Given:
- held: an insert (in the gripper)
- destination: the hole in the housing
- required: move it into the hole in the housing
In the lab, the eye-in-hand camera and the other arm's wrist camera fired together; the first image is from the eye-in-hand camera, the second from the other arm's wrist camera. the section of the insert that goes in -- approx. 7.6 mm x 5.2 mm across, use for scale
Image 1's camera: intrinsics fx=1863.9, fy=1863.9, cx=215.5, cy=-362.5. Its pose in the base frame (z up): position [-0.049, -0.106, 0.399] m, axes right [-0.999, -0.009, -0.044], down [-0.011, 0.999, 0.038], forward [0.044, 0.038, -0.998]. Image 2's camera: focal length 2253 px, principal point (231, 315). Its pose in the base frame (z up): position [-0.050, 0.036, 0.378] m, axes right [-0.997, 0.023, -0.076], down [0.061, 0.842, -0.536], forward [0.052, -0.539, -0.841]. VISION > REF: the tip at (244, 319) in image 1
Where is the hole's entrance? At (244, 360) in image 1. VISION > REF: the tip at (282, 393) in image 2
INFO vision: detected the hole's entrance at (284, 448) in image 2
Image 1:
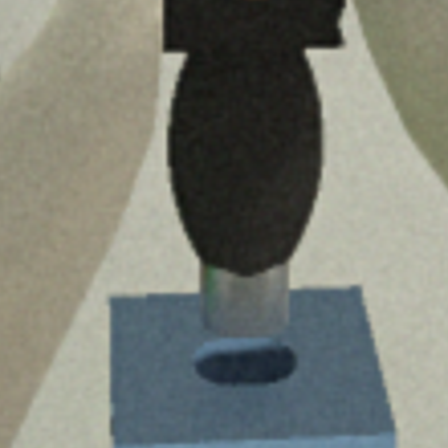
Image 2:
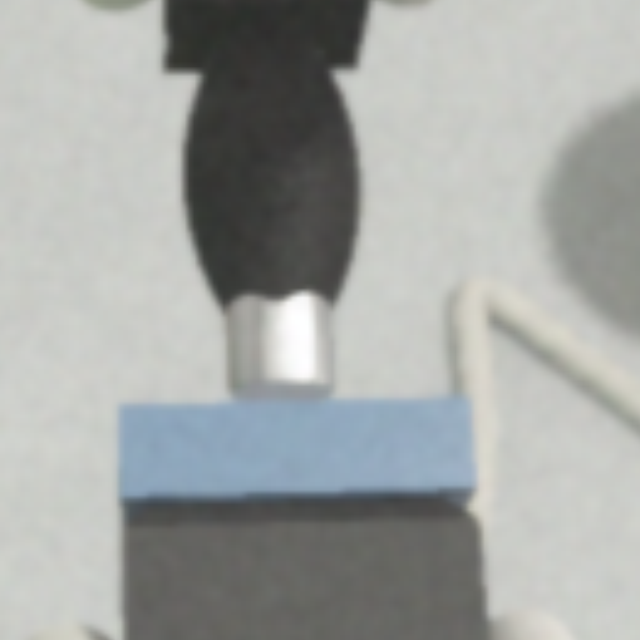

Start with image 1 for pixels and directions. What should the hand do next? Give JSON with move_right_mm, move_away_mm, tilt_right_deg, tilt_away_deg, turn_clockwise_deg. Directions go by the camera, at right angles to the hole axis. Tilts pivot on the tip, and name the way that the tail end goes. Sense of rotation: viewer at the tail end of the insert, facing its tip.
{"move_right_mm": 0.0, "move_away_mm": 0.0, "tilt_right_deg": 0, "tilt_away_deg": 0, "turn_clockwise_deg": 0}
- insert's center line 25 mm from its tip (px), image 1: (246, 47)
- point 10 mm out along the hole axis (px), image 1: (245, 255)
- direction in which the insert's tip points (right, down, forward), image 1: [0.00, 0.97, 0.24]
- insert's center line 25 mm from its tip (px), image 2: (266, 69)
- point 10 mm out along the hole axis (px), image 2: (278, 311)
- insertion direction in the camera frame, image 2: [0.04, 0.94, -0.35]
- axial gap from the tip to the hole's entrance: 3.9 mm
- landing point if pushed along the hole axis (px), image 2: (284, 448)
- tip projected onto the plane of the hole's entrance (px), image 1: (244, 360)
